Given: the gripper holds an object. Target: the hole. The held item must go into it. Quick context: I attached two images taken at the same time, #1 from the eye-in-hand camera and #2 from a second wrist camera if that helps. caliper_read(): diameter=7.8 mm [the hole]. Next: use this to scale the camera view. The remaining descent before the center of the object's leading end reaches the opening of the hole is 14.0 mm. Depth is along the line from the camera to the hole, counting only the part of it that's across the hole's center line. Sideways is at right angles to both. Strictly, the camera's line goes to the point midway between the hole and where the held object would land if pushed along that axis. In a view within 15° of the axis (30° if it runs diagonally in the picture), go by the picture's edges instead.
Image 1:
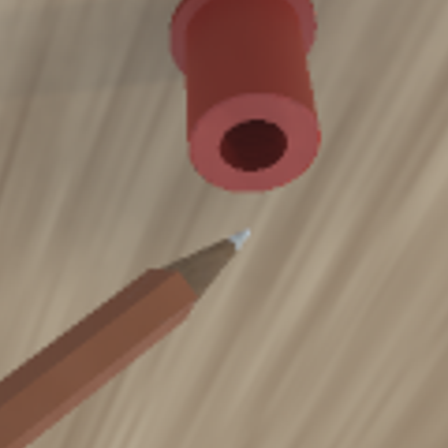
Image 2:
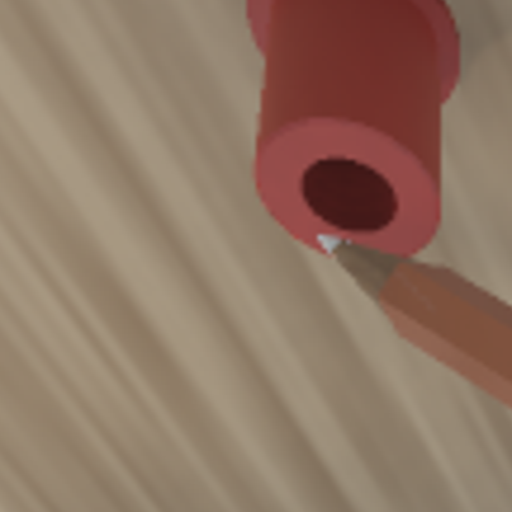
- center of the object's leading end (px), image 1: (247, 232)
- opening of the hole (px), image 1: (253, 145)
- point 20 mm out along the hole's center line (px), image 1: (262, 233)
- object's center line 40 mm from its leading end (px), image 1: (47, 386)
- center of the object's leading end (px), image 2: (322, 237)
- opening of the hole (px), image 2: (349, 196)
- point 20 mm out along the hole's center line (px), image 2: (344, 316)
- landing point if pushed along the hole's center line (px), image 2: (326, 155)
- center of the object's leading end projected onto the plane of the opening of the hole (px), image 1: (241, 172)

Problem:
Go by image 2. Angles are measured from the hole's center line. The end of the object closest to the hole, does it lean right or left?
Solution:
It leans left.

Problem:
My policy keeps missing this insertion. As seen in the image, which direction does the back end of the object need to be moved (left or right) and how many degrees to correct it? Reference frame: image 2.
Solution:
Left, 25 degrees

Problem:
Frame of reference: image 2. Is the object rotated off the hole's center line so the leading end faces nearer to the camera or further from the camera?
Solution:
further

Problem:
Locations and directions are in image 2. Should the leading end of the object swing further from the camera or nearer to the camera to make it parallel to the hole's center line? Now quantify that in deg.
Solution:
nearer, 20 degrees

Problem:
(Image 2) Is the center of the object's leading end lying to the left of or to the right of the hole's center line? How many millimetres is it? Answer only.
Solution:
left, 2.0 mm

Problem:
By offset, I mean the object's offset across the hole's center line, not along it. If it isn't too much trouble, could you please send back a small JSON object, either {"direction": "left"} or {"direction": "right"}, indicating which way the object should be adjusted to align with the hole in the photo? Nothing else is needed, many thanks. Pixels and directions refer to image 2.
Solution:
{"direction": "right"}

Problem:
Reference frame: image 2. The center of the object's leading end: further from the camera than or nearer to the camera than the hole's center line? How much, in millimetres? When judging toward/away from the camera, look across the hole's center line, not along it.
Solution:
nearer, 3.6 mm

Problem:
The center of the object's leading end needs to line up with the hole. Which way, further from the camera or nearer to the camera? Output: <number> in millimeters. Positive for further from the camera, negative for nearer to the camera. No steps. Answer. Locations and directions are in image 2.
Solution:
3.6
